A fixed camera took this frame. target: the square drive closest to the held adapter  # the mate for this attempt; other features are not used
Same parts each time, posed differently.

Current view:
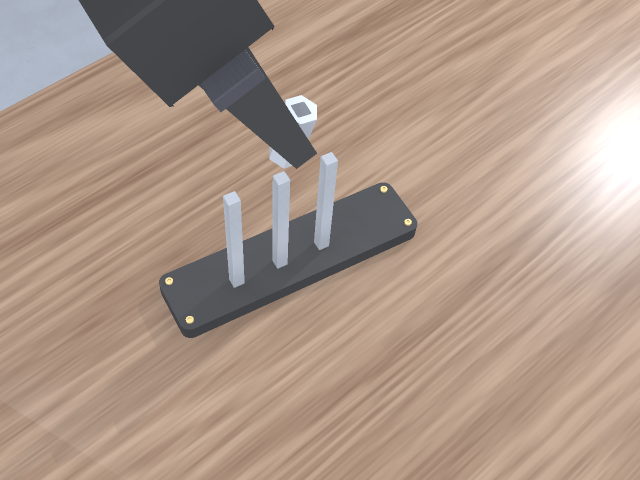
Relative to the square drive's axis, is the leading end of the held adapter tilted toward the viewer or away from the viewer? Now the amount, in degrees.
Away, 3°
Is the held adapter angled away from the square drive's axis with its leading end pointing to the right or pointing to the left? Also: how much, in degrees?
Left, 12°
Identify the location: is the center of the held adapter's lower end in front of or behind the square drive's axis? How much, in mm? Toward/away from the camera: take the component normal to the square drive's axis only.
In front, 4.8 mm
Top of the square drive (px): (281, 177)
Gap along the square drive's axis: 22.6 mm

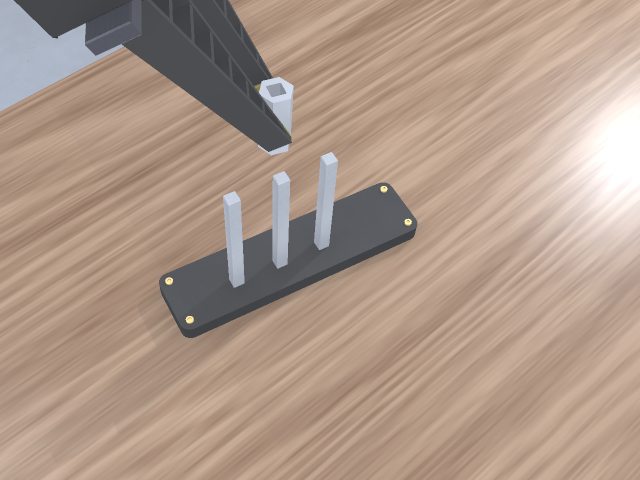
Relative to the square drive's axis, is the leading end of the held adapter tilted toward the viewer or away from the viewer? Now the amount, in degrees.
Toward, 2°
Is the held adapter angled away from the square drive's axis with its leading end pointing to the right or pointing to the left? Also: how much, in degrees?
Left, 1°
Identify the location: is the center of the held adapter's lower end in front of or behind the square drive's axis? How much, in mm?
In front, 1.7 mm
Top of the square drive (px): (281, 177)
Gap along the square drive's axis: 26.9 mm
